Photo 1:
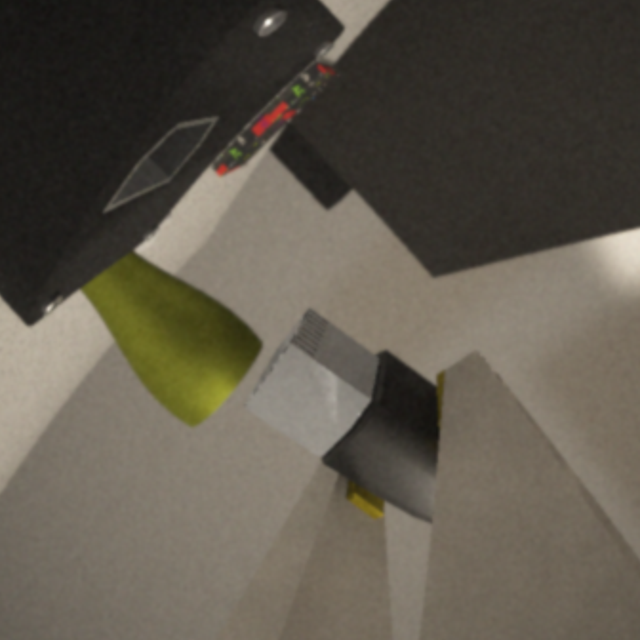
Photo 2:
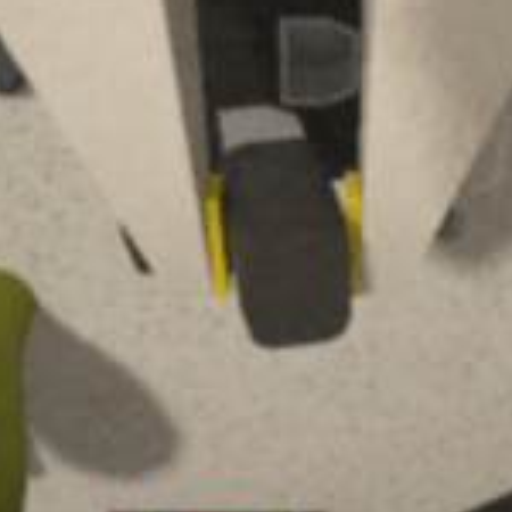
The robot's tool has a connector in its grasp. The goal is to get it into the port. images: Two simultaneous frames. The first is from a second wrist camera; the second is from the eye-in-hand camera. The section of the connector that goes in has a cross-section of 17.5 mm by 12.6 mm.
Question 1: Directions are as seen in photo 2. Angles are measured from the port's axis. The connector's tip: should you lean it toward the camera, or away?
toward
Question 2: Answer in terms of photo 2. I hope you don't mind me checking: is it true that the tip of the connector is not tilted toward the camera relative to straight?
Yes
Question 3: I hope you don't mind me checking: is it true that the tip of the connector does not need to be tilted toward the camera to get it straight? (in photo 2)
No
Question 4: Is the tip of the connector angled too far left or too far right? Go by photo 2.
Too far left
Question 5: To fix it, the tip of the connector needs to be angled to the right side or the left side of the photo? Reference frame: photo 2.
It needs to be angled to the right side.
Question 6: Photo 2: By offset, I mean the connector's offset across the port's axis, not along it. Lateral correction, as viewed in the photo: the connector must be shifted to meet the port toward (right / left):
Right
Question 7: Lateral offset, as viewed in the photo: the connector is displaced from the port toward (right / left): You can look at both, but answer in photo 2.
Left
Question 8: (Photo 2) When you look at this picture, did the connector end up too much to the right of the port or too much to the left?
left
